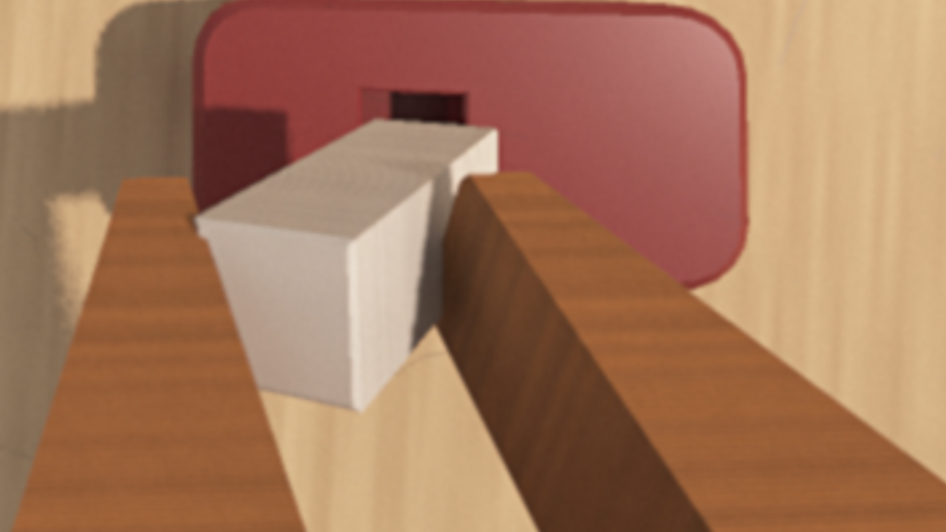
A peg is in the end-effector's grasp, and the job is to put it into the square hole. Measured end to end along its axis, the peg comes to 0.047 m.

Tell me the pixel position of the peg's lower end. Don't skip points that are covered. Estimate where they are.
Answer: (437, 180)
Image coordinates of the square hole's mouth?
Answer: (412, 141)
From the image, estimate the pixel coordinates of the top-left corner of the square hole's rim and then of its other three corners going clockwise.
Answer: (361, 91), (464, 94), (465, 193), (361, 188)
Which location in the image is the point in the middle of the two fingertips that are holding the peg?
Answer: (309, 240)
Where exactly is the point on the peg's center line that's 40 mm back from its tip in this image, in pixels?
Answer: (305, 286)
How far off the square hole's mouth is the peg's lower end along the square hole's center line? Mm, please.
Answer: Unclear from nearly end-on: about 22 to 39 mm. A side view would settle it.
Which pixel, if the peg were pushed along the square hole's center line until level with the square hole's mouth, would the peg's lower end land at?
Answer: (401, 144)
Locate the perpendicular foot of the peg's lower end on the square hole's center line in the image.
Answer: (450, 177)
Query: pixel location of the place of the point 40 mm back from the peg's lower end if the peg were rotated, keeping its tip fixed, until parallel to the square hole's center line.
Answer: (533, 278)
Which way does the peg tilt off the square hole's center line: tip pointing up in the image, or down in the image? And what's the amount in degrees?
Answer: up, 3°
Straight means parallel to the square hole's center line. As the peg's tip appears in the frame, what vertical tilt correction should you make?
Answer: Tip tilted down
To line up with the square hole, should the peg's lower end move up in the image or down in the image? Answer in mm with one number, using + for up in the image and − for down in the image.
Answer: 0.4
